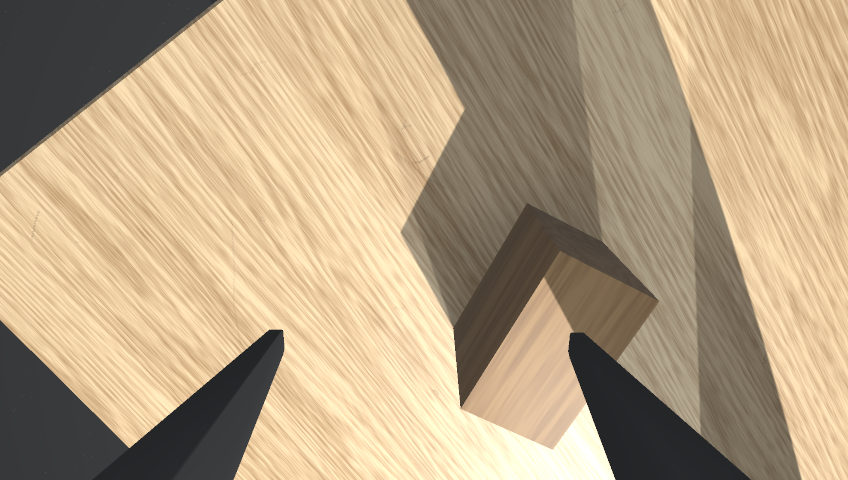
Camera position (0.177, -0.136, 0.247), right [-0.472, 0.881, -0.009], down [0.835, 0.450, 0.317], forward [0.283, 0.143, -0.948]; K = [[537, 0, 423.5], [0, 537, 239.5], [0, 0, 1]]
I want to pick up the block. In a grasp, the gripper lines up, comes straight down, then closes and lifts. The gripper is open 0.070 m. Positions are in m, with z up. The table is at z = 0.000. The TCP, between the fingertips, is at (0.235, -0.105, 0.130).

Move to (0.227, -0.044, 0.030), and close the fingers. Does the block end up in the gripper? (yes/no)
yes

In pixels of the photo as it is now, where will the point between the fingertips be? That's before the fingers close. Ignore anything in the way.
(561, 273)
